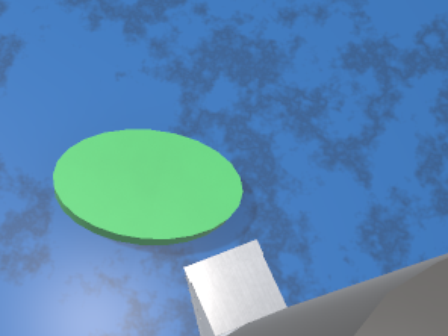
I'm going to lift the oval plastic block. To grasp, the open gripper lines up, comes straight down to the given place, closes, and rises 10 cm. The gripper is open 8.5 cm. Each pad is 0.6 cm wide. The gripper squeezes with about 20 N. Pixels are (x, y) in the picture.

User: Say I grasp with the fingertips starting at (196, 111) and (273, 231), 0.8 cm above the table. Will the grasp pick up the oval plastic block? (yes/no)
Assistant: no
